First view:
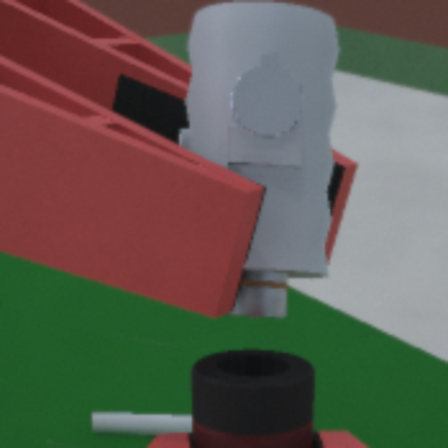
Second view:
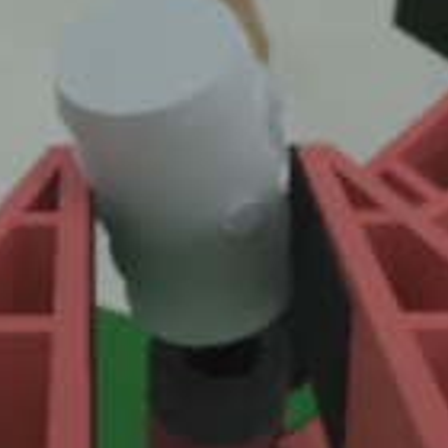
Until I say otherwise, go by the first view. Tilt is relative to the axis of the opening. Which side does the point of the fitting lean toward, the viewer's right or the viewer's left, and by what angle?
The viewer's left, 1.7°
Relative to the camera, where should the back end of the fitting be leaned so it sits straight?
Toward the camera
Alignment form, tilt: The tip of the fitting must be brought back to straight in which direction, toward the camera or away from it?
The tip must be brought back 15.9° away from the camera.
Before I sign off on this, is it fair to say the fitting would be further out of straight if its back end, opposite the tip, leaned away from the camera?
Yes
